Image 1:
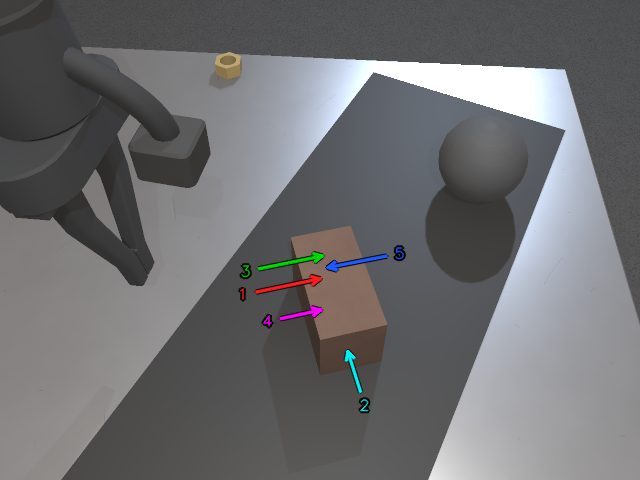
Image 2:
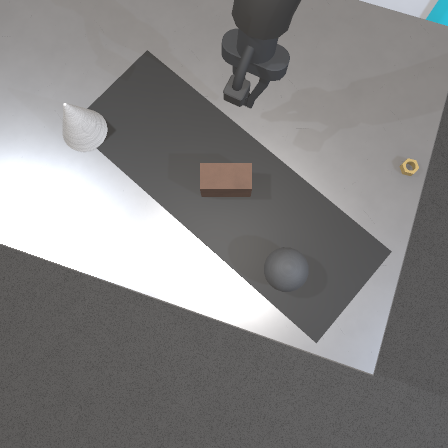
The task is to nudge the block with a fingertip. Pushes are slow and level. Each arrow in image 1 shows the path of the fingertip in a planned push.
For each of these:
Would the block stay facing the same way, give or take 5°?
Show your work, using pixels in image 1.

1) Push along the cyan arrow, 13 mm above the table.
Center of mass: (335, 298)
Path: (360, 391) to (347, 351)
Looking along the push, its line passes 1 mm left of the center of mass.
That leaves almost no lever to turn it.
Answer: Yes
